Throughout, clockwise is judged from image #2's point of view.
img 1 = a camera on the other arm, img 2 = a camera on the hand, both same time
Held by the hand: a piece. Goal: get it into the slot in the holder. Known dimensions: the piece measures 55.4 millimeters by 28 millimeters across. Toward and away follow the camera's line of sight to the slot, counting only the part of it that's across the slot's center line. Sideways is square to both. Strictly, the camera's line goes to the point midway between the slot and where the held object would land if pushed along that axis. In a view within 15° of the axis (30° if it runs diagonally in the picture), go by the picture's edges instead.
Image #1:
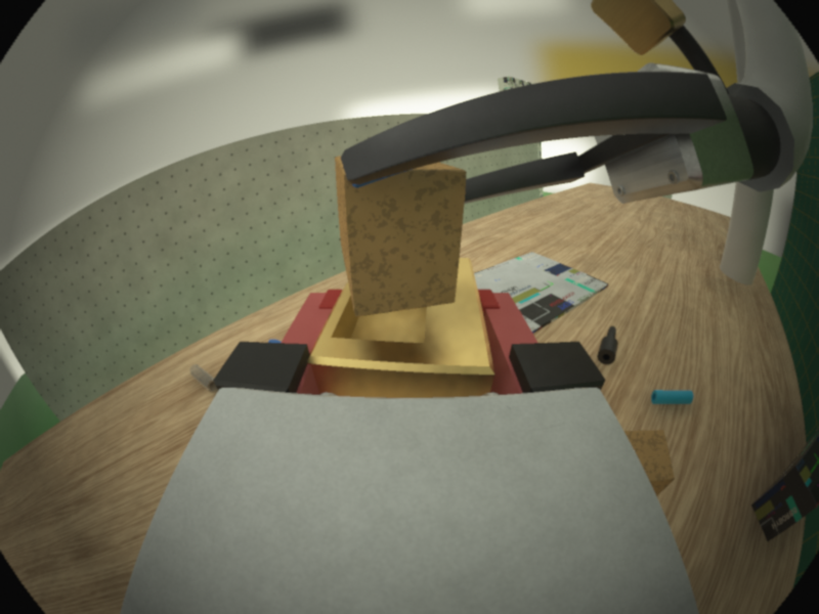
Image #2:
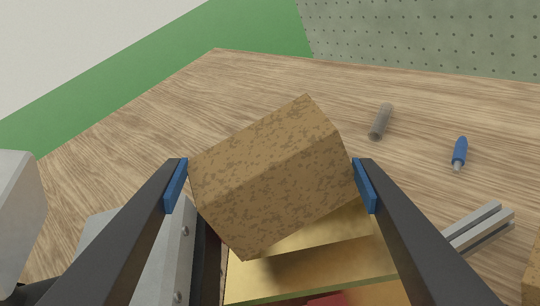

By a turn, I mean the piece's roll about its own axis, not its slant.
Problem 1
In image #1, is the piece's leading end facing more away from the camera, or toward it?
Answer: away

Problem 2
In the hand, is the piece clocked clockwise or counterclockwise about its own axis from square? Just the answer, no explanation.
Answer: counterclockwise

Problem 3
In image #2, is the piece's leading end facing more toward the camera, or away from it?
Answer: away

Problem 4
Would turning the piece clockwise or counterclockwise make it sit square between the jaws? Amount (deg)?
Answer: clockwise, 20 degrees
